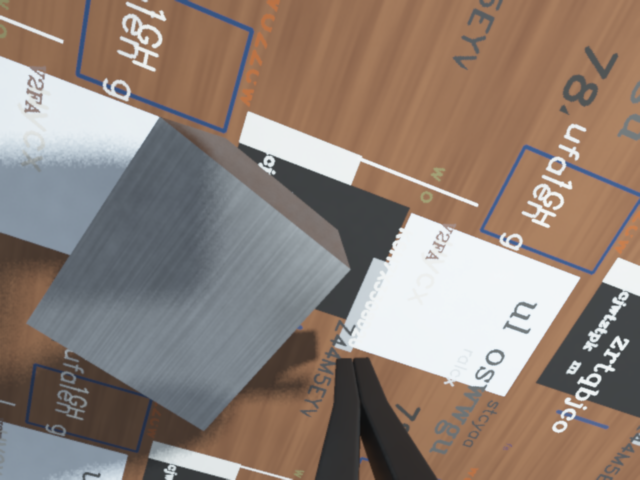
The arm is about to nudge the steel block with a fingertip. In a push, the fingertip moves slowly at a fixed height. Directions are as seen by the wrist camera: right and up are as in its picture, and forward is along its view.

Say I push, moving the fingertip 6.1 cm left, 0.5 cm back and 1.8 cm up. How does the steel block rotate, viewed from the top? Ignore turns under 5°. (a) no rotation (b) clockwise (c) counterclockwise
b

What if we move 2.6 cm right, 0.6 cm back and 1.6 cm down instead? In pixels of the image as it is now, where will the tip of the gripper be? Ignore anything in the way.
[427, 429]

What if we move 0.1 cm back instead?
[353, 376]
